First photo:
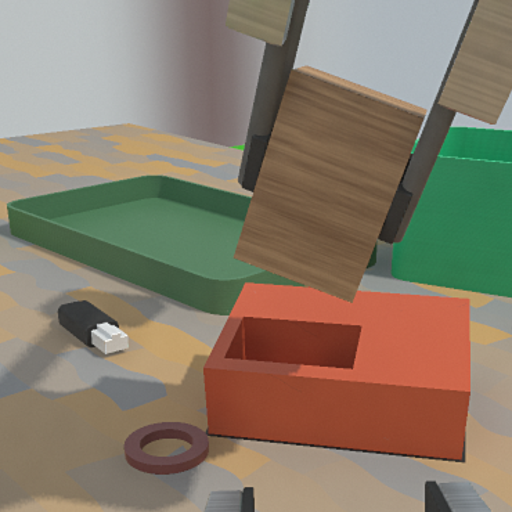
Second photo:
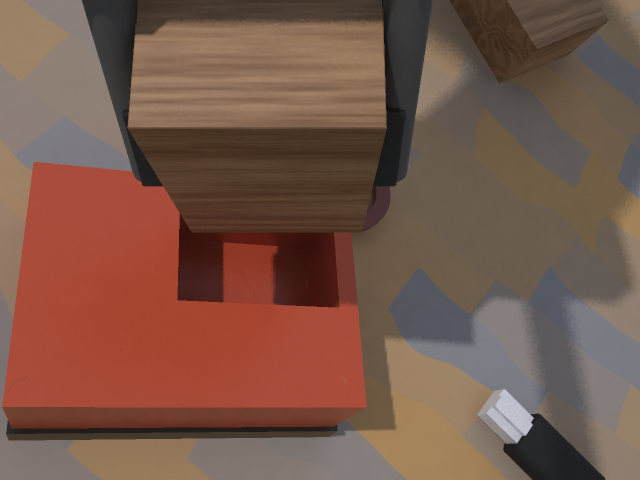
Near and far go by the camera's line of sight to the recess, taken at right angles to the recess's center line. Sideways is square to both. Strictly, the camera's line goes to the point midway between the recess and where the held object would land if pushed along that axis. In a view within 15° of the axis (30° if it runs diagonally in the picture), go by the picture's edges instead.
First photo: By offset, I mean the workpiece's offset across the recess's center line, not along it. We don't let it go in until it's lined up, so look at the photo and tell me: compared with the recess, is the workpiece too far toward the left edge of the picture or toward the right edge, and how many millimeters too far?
Toward the right edge, 1.8 mm

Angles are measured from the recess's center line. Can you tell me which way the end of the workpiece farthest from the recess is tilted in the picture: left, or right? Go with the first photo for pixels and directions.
Right

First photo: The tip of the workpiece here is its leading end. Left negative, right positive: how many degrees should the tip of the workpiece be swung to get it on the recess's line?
19°

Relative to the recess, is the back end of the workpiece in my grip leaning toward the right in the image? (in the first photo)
Yes

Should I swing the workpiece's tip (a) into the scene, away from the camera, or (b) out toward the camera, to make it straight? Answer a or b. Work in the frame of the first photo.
a

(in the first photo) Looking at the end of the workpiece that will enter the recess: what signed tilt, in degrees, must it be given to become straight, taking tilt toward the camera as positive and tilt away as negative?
-6°

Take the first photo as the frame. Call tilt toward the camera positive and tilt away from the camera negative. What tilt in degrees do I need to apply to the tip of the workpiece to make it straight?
-6°

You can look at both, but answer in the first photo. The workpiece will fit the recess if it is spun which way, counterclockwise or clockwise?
counterclockwise

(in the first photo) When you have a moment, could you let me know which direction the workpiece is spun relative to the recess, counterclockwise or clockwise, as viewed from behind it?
Clockwise

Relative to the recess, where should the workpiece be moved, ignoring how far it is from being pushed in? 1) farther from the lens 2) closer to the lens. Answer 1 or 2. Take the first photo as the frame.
1

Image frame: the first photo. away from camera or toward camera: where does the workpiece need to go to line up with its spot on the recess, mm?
away from camera, 6.1 mm
